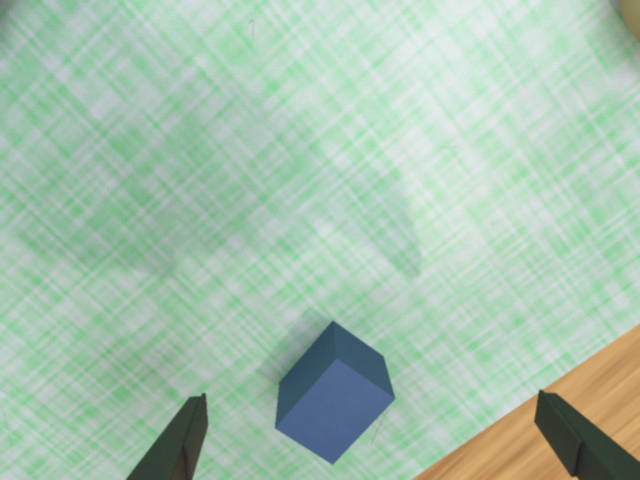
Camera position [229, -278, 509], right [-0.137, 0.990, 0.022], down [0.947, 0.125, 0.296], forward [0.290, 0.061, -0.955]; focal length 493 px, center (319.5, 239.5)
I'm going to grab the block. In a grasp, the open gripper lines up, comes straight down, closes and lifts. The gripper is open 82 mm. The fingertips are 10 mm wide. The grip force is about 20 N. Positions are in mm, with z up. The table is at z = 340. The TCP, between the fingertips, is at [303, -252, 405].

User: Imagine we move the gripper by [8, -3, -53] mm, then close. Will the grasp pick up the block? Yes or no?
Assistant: No

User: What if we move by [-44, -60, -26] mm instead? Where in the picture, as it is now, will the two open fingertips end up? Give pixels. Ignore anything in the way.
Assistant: [9, 182] and [320, 182]

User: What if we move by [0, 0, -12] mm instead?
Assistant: [216, 380] and [516, 377]
